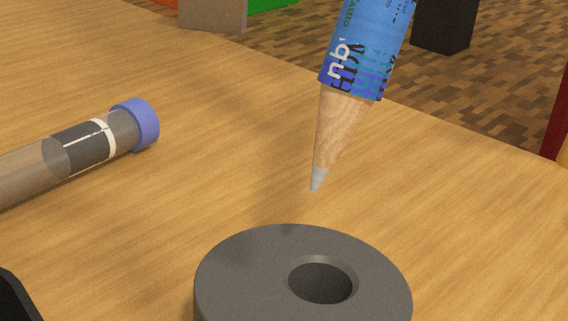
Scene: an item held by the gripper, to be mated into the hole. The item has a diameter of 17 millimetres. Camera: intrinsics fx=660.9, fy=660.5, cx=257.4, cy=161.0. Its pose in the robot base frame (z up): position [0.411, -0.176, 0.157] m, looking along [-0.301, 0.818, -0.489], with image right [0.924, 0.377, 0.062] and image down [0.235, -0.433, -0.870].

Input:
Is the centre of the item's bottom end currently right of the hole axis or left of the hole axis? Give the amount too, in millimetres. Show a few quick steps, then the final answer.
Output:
Lower end at (312, 191), hole at (320, 278)
Gap along the axis ≈ 30.3 mm
Pushed straight in, it lands at (301, 281)
Its miss has a component of 18.5 px left
Scale that way ≈ 3.51 px/mm
Offset = 18.5 / 3.51 = 5.3 mm
Final answer: 5.3 mm left

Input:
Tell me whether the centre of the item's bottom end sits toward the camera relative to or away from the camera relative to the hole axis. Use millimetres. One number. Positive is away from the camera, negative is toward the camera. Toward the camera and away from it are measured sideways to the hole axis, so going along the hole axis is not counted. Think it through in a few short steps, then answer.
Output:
Lower end at (312, 191), hole at (320, 278)
Gap along the axis ≈ 30.3 mm
Pushed straight in, it lands at (301, 281)
Its miss has a component of 5.8 px toward the camera
Scale that way ≈ 2.22 px/mm
Offset = 5.8 / 2.22 = 2.6 mm
Final answer: -2.6

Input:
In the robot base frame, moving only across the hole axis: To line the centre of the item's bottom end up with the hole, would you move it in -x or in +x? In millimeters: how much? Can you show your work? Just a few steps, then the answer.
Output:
Move right ≈ 5.3 mm, along [0.97, 0.23, 0.00]
Move away from the camera ≈ 2.6 mm, along [-0.23, 0.97, 0.00]
x: 5.3 × 0.97 + 2.6 × -0.23 = 4.5 mm
Final answer: 4.5 mm +x

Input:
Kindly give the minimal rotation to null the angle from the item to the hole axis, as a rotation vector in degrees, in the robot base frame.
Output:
[19, -8, 0]

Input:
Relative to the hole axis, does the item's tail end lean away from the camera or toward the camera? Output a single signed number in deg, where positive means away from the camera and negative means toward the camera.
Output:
17

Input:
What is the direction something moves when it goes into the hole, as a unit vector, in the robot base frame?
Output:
[0.00, 0.00, -1.00]

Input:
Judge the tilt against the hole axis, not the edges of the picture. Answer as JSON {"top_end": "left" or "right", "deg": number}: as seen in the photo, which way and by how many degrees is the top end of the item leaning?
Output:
{"top_end": "right", "deg": 12}

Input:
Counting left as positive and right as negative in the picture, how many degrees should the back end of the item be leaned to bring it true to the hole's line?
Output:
12°

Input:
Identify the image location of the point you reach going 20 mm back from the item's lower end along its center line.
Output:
(338, 119)

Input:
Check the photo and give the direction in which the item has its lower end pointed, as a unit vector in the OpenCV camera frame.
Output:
[-0.30, 0.92, 0.23]

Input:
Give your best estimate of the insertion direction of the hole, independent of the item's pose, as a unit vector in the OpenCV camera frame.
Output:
[-0.06, 0.87, 0.49]

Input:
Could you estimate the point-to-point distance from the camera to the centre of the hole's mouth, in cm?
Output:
19.4 cm

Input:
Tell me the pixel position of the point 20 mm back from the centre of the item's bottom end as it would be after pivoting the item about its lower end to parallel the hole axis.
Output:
(321, 123)
